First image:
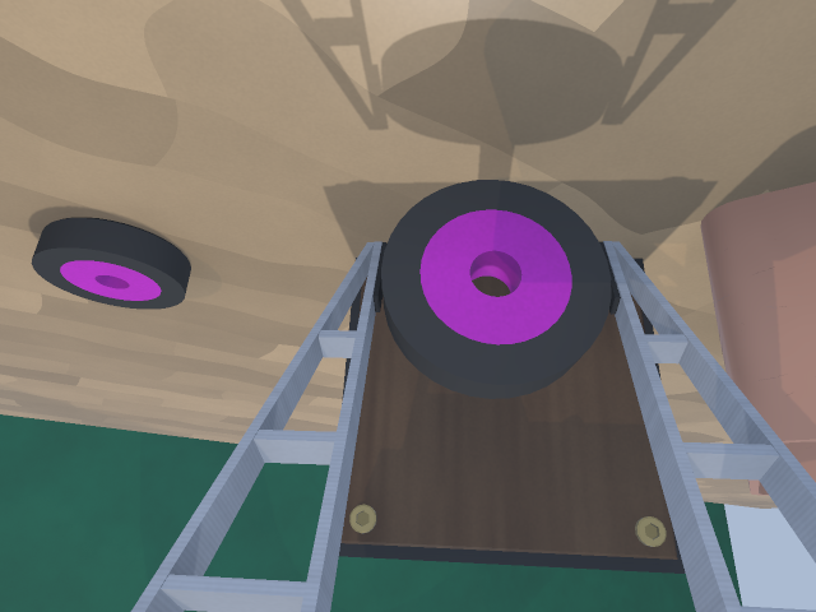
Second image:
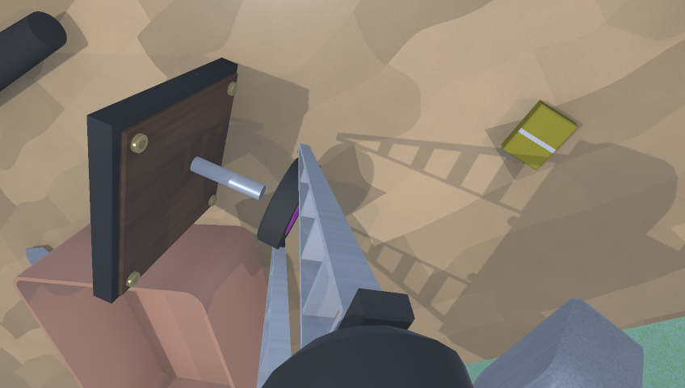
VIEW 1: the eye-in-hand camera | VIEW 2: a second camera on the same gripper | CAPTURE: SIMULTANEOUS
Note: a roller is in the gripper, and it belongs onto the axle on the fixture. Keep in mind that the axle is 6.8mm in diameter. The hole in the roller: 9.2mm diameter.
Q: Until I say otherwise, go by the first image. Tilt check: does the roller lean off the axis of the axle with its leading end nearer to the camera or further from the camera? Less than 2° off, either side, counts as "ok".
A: ok
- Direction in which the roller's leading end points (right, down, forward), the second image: [-0.89, -0.45, -0.01]
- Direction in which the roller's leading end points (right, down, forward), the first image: [0.00, 0.41, 0.91]
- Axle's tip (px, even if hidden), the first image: [493, 312]
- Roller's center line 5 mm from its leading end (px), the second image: [289, 202]
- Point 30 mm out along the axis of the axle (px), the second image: [325, 220]
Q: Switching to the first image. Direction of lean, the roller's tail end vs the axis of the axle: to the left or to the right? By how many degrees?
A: 5° right
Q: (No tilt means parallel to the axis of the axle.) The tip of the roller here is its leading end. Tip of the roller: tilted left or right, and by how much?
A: Left by 5°
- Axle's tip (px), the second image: [262, 193]
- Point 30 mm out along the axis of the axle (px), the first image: [506, 237]
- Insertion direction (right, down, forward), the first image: [0.08, 0.40, 0.91]
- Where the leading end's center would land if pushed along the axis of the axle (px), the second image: [263, 190]
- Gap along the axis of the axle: 7.7 mm
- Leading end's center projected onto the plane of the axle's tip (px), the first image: [485, 312]
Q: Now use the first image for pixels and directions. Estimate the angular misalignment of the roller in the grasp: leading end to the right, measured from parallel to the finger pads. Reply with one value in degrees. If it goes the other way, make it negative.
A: -5
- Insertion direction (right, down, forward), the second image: [-0.92, -0.39, 0.04]
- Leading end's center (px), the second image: [279, 197]
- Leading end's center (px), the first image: [488, 296]
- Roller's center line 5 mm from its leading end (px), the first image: [491, 285]
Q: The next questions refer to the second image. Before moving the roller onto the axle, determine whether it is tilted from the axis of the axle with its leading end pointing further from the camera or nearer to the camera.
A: Nearer
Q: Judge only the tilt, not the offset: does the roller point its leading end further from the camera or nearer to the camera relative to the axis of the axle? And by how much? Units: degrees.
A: 3° nearer
